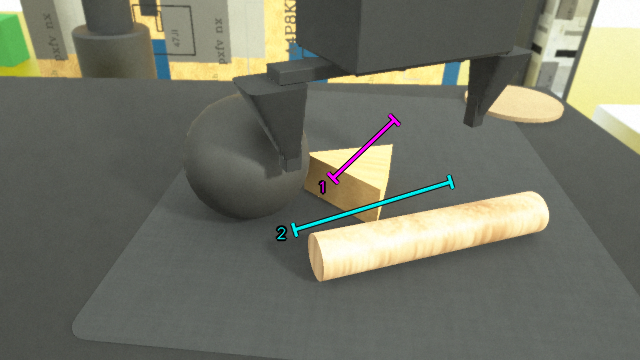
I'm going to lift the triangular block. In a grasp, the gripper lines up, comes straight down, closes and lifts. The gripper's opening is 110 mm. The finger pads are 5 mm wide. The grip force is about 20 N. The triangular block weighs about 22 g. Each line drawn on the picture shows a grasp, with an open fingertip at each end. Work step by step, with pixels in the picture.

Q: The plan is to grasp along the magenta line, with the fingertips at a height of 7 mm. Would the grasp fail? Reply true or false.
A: Open fingertips: [332, 178] and [394, 120]
Way in: a finger hits the triangular block at [338, 154].
Answer: true
